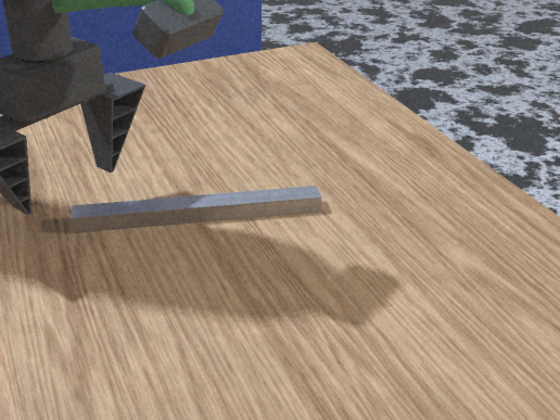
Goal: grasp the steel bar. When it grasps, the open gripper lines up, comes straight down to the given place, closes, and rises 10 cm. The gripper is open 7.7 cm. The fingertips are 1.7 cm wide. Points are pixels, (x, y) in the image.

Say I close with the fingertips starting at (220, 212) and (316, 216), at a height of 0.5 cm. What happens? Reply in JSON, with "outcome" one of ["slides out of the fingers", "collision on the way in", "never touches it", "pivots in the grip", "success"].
{"outcome": "collision on the way in"}
